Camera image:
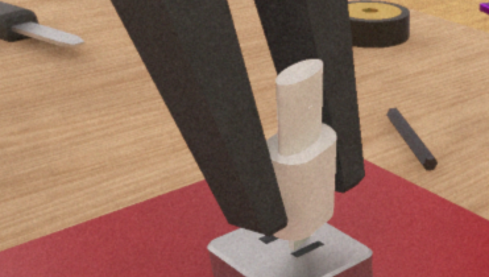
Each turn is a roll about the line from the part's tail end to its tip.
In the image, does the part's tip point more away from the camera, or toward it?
Away
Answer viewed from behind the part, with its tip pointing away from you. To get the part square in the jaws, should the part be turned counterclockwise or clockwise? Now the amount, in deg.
Clockwise, 9 deg
